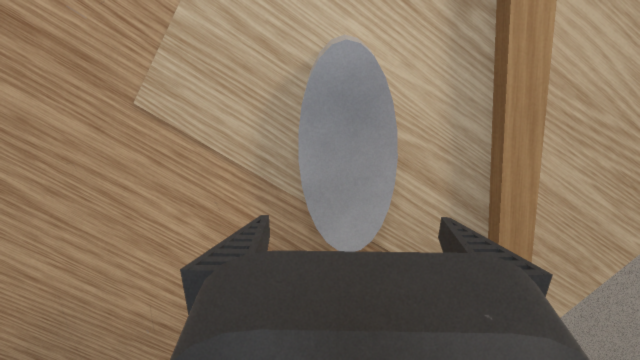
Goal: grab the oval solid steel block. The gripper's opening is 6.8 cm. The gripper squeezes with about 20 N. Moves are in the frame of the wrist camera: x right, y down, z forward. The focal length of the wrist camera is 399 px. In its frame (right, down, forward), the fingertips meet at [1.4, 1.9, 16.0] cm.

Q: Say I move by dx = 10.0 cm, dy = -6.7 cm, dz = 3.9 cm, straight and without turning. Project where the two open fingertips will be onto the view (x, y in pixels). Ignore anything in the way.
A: [480, 81] and [617, 83]

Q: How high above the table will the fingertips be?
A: 2.2 cm

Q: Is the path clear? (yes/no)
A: yes

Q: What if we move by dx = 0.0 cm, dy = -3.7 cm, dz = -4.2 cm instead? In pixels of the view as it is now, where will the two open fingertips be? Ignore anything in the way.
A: [251, 114] and [482, 116]

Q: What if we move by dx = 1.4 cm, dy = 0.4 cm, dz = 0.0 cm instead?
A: [303, 235] and [473, 237]

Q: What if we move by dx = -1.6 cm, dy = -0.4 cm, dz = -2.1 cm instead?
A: [214, 221] and [410, 223]

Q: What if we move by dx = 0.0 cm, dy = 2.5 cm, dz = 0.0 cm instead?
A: [269, 288] and [439, 290]

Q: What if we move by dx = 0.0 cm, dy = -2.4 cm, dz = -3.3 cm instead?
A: [256, 161] and [470, 163]

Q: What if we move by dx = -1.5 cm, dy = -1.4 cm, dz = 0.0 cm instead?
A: [231, 189] and [401, 191]

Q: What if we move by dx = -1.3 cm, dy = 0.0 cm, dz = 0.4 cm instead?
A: [238, 224] and [404, 226]
